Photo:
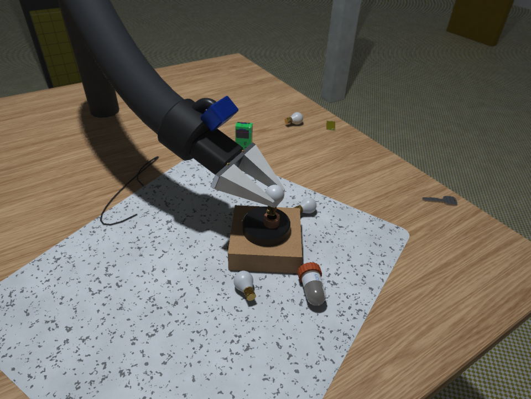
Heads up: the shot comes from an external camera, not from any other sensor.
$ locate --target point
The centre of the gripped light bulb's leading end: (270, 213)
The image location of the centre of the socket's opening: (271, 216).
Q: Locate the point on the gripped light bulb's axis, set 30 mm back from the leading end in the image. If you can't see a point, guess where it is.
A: (275, 192)
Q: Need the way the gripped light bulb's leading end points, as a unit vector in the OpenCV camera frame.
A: [-0.17, 0.90, 0.39]
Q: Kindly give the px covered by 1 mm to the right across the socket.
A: 0.8
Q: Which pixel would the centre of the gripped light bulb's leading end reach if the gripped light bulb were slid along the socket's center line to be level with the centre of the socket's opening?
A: (270, 215)
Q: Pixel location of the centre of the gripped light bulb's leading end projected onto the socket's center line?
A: (272, 214)
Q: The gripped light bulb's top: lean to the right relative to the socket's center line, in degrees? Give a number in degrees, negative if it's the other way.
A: 7
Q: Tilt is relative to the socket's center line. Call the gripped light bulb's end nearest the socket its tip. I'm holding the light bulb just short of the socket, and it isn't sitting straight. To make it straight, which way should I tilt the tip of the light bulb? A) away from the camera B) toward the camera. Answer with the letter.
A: A
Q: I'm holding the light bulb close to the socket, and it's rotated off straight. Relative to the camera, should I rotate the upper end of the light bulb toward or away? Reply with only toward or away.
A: toward
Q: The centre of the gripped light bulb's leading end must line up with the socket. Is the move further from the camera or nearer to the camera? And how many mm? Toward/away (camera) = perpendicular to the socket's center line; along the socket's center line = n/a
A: Nearer, 1 mm
